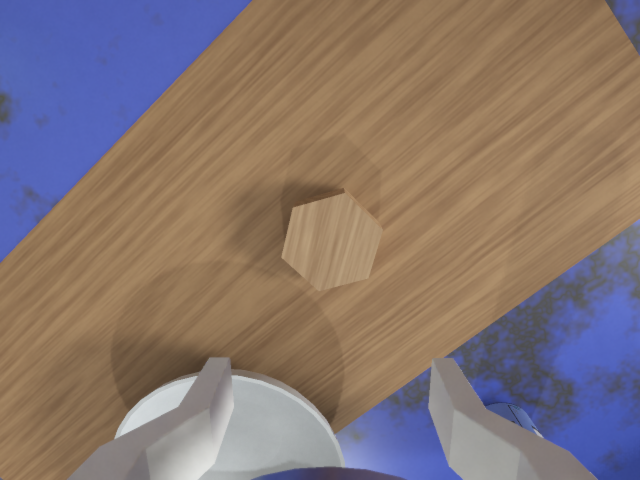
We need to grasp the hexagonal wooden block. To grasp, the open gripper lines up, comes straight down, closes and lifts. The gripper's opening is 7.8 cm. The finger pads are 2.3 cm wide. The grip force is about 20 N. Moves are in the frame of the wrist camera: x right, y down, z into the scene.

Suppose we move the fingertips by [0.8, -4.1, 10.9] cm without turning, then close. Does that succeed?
No

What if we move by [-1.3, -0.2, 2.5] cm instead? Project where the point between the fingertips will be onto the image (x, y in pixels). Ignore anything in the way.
[301, 359]

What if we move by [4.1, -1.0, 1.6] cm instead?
[424, 347]

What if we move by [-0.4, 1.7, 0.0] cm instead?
[320, 425]

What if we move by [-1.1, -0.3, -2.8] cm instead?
[300, 406]

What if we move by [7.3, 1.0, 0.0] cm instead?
[517, 408]

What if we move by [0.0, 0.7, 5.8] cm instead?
[327, 358]

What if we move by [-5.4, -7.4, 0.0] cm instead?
[193, 196]

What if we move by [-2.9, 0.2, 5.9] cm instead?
[273, 349]
